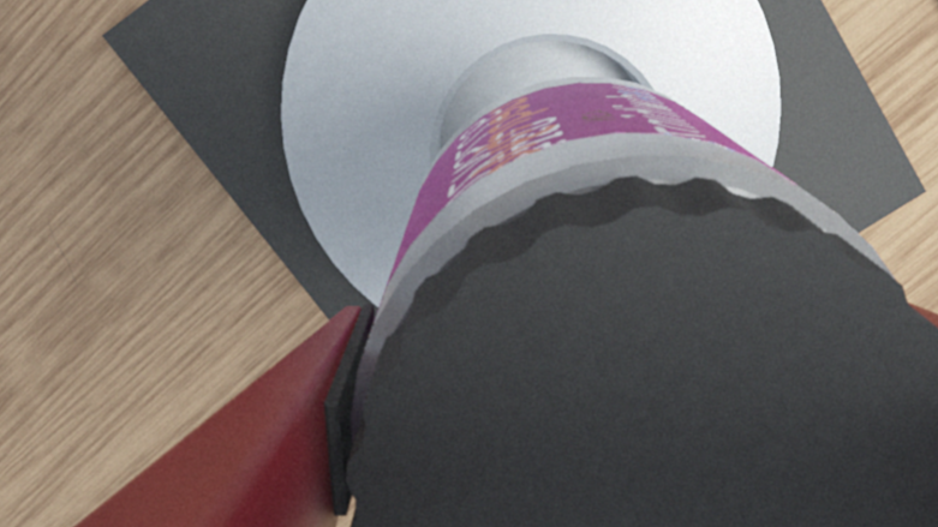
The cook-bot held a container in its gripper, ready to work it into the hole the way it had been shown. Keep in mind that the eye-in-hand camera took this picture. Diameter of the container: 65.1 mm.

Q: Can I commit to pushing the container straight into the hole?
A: Yes. It's lined up and straight, so push it straight in.
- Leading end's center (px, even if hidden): (580,247)
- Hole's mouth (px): (550,158)
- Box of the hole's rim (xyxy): [436, 41, 664, 266]
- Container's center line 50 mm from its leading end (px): (615,357)
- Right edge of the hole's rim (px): (664,157)
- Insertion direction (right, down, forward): [-0.02, -0.29, 0.96]
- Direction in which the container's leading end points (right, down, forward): [-0.02, -0.31, 0.95]

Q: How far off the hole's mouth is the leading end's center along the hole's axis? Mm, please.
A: Hard to tell from nearly end-on: probably 75 to 101 mm. A look from the side would help.
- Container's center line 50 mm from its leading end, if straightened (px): (616,353)
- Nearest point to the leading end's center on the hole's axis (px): (581,248)
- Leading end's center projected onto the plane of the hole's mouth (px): (550,157)
